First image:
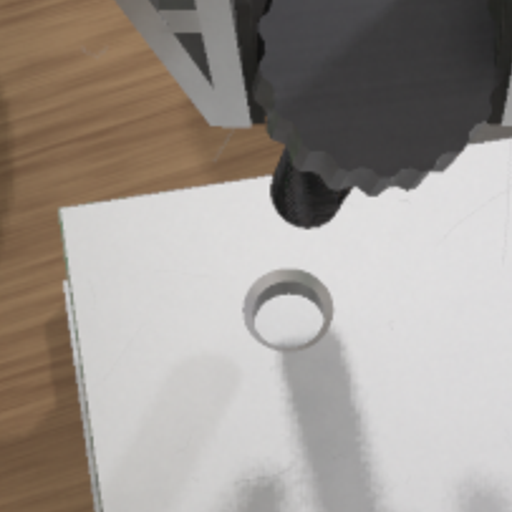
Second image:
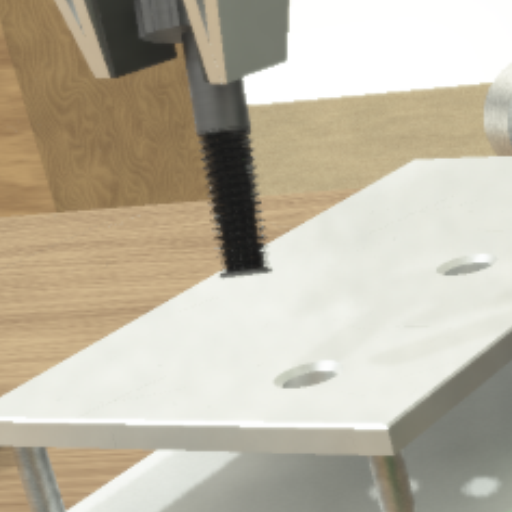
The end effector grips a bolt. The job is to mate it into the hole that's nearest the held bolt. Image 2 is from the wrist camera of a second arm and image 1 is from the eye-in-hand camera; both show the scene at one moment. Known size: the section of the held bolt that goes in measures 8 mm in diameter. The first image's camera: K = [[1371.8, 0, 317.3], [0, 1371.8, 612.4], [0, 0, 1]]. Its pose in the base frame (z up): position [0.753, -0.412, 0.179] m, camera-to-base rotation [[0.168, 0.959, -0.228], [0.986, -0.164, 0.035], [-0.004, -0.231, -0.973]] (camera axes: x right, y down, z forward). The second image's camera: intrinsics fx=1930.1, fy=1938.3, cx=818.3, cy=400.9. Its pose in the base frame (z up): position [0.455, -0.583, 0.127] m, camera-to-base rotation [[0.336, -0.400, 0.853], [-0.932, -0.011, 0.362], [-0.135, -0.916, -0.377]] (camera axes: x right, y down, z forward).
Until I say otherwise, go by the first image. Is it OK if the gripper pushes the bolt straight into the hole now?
No. Tilt the bolt's rear end 8° left and 16° farther from the camera, pivoting on its bottom. Move the bolt 2.5 mm left and 4.8 mm closer to the camera. Then slide it straight in.
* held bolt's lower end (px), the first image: x=305, y=192
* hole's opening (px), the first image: x=288, y=309
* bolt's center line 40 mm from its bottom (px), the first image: x=379, y=55
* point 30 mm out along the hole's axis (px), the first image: x=280, y=171
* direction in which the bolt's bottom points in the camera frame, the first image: [-0.15, -0.04, 0.99]
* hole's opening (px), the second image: x=308, y=374
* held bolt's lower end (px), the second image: x=246, y=275
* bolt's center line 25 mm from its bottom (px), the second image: x=219, y=105
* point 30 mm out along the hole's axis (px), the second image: x=260, y=185
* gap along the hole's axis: 17.7 mm
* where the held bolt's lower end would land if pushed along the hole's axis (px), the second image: x=275, y=385
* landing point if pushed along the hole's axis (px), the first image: x=307, y=272
